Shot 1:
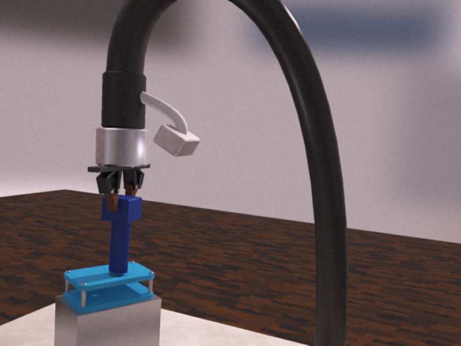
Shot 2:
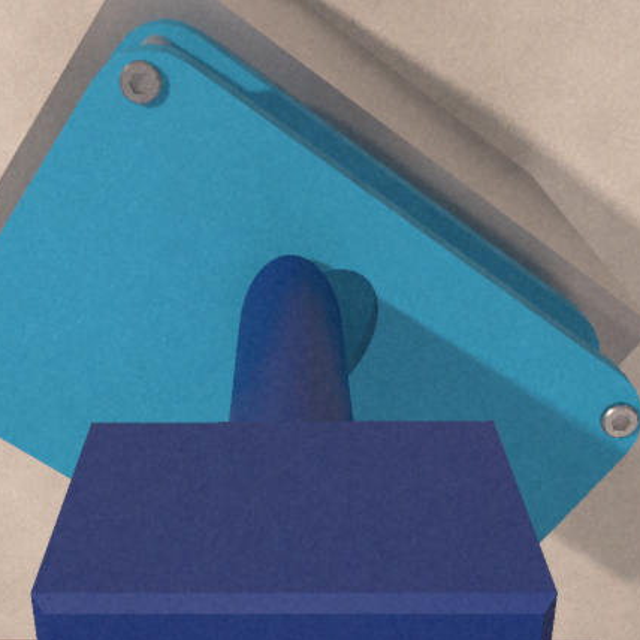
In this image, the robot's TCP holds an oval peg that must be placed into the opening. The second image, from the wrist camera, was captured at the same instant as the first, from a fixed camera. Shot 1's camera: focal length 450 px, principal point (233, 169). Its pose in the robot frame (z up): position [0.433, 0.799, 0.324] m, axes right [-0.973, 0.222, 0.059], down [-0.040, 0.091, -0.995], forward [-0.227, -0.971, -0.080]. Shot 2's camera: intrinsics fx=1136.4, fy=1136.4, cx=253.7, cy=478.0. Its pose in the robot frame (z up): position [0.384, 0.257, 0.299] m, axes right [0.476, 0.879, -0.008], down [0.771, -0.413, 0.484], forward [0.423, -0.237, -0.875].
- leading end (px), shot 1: (118, 271)
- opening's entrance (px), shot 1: (115, 274)
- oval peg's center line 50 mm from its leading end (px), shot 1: (120, 231)
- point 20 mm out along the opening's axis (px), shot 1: (115, 258)
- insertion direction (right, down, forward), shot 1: [-0.06, 1.00, 0.08]
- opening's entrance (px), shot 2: (310, 343)
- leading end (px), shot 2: (290, 338)
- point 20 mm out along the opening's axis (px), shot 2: (315, 400)
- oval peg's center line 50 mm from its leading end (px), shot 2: (291, 506)
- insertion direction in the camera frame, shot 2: [0.01, -0.48, 0.87]
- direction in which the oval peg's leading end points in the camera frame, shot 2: [0.03, -0.47, 0.88]
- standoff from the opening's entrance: 3.4 mm
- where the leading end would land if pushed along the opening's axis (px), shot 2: (290, 329)
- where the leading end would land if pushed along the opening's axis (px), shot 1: (117, 273)

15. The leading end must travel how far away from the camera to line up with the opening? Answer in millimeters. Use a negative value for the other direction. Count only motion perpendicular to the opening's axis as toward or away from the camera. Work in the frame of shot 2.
2.4

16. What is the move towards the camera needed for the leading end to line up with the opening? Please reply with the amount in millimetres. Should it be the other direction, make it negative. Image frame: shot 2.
-2.4

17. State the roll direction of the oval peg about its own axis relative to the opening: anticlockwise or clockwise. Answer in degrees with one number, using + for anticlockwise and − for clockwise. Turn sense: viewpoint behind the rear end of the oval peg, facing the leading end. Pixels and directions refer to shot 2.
36.0

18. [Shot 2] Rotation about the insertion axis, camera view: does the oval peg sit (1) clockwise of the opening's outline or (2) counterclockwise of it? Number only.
2

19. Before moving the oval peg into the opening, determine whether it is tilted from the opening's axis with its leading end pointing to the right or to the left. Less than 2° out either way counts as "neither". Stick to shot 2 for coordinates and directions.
neither

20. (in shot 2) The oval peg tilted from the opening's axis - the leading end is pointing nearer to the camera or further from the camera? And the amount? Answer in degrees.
further, 1.0°

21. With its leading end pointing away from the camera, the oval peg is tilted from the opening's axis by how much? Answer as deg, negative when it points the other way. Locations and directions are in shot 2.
1.0
